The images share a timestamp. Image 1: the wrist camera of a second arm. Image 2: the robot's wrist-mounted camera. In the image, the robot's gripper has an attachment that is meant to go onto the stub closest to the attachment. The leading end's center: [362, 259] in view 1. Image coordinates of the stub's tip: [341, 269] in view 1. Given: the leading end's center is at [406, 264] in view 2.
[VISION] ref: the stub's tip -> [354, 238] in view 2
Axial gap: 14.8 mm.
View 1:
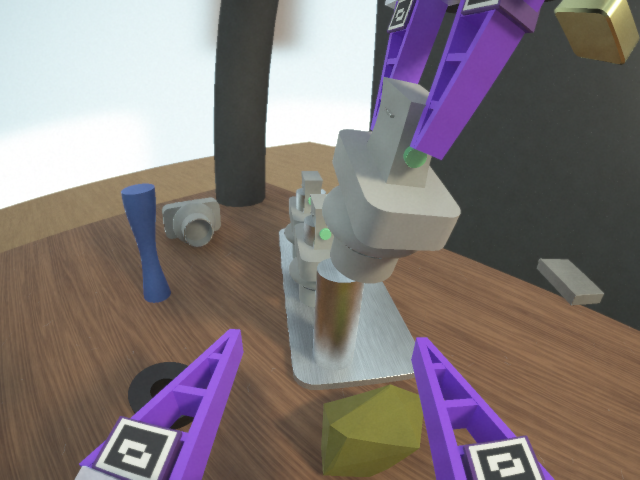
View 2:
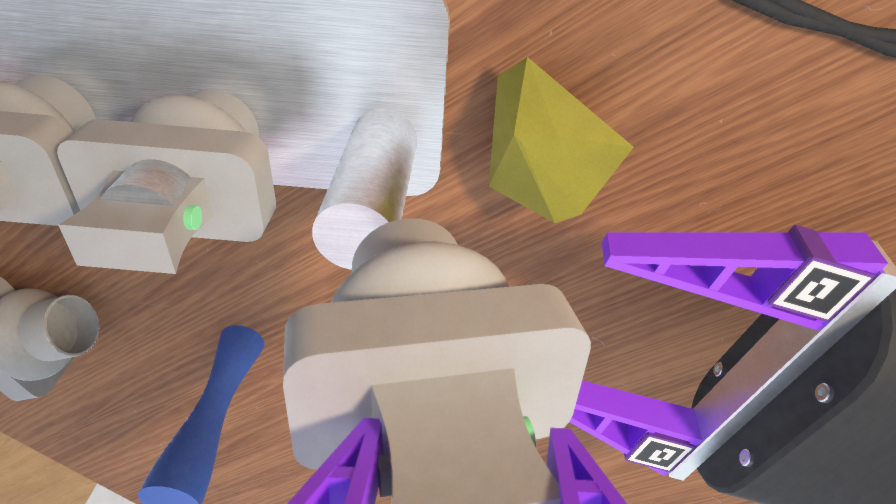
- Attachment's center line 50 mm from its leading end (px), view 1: [396, 155]
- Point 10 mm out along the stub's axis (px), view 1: [343, 251]
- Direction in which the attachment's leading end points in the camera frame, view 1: [-0.16, 0.76, 0.63]
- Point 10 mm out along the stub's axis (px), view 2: [347, 260]
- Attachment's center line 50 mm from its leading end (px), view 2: [446, 417]
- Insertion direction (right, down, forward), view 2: [0.06, -0.63, 0.78]
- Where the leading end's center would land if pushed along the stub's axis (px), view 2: [412, 230]
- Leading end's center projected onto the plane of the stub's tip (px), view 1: [358, 287]

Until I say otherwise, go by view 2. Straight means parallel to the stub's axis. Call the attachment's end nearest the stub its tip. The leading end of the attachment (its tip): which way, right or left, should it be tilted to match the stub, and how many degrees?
Right, 14°

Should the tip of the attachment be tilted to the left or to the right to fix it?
The tip should be tilted to the right.

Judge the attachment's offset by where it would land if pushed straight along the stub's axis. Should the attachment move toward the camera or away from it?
away

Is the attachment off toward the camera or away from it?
toward

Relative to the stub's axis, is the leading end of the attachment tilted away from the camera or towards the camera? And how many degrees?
Away, 8 deg

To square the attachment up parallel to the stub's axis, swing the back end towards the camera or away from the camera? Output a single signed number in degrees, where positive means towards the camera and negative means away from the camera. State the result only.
-8

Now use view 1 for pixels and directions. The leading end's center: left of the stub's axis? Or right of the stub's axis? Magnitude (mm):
Right, 9.0 mm
